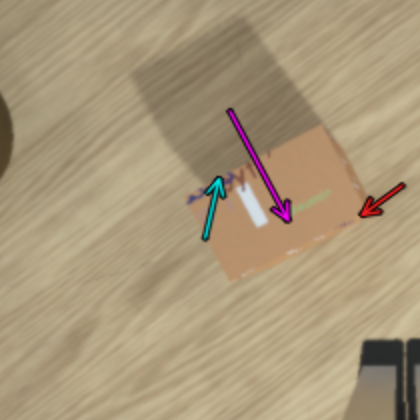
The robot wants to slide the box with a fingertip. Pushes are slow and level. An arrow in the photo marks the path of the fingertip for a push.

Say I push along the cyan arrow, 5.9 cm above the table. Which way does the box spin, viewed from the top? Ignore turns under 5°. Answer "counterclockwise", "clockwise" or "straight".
clockwise
